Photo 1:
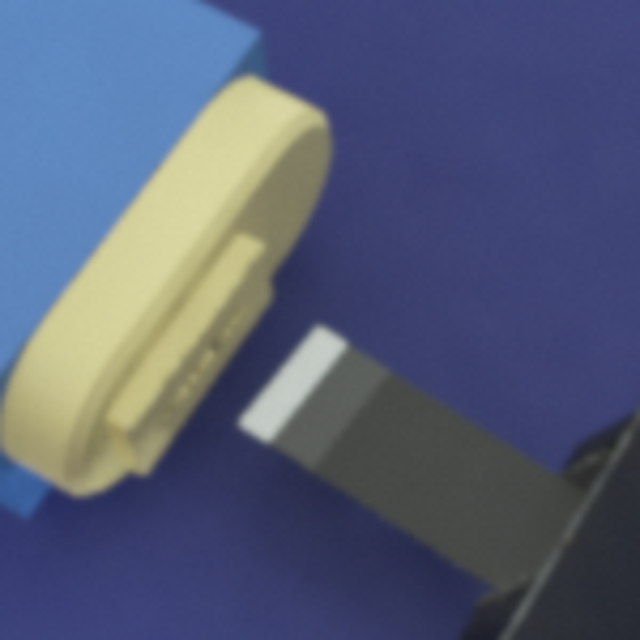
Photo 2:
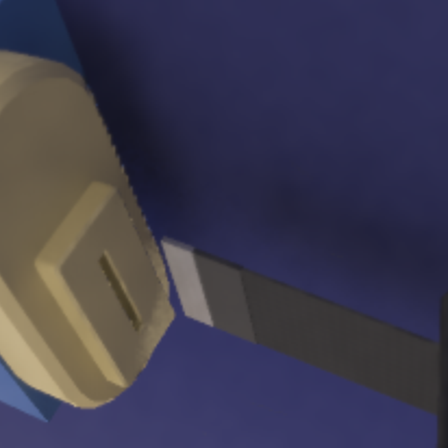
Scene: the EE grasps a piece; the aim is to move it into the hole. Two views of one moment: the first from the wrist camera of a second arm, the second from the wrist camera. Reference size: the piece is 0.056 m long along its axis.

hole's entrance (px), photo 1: (204,360)
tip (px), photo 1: (279,375)
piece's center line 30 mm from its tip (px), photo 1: (501,515)
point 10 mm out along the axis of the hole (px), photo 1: (280,401)
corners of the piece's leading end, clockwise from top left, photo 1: (318,326), (318,329), (239,426), (239,423)
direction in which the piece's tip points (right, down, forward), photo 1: [-0.83, -0.49, 0.28]
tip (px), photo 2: (175,277)
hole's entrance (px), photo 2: (122,294)
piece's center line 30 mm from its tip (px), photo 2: (414,372)
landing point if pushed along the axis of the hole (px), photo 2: (125,260)
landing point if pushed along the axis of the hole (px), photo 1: (225,346)
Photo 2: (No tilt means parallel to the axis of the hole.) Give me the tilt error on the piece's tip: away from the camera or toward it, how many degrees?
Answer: Toward the camera, 4°
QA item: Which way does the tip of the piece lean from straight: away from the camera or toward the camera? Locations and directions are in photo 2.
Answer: The tip leans 4° toward the camera.
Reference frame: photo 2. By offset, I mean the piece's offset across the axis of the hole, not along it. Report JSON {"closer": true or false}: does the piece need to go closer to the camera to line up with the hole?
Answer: {"closer": false}
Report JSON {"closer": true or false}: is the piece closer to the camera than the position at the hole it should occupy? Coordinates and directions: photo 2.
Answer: {"closer": true}
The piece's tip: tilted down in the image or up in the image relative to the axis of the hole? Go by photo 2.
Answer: up
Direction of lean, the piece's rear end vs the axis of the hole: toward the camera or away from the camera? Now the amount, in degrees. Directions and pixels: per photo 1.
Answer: toward, 1 degree
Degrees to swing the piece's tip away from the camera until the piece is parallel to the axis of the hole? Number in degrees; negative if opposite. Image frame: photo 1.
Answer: -1
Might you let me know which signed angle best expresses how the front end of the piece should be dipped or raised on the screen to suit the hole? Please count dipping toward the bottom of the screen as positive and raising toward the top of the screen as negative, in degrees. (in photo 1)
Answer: +4°
